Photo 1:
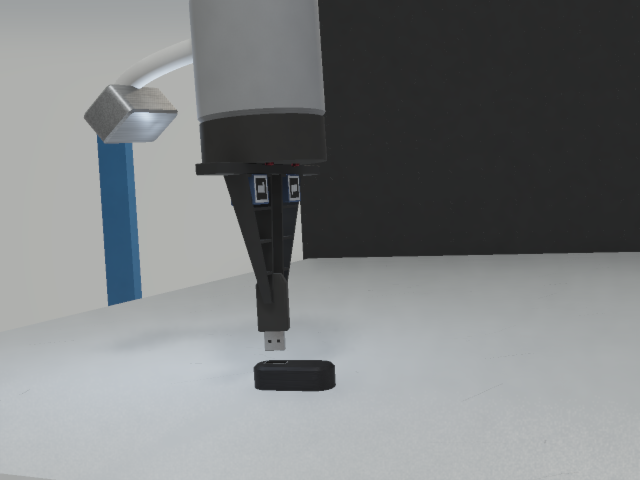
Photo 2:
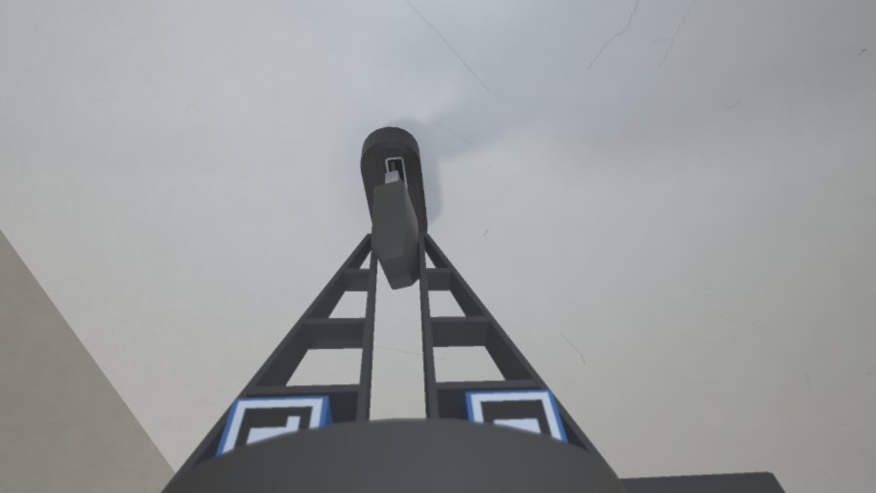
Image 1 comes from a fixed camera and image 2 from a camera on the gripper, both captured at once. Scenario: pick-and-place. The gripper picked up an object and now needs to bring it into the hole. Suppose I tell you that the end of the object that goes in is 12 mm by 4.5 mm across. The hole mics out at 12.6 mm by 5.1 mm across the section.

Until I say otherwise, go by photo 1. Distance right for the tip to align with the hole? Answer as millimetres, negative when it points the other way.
-0.1
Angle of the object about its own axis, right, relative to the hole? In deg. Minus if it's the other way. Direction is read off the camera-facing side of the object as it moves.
9
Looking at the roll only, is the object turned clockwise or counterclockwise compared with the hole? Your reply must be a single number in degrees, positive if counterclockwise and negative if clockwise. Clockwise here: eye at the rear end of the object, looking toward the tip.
9
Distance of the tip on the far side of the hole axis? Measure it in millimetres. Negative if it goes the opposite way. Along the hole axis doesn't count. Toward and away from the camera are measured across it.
-0.1
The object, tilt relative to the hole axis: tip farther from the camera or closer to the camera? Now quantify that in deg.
0°
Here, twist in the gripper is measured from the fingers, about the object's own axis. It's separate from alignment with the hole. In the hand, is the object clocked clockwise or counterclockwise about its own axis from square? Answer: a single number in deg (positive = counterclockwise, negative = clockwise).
17
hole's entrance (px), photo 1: (275, 362)
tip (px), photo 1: (275, 350)
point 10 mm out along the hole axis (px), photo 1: (274, 346)
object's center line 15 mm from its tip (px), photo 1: (274, 325)
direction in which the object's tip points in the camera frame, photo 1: [0.05, 1.00, 0.05]
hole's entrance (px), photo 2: (396, 174)
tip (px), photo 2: (396, 186)
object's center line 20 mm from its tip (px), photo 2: (396, 218)
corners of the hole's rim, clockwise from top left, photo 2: (387, 160), (401, 158), (405, 188), (392, 190)
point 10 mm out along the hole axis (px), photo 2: (396, 189)
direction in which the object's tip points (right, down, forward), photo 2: [-0.08, -0.63, 0.78]
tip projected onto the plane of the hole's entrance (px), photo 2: (396, 175)
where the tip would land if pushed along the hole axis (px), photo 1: (276, 362)
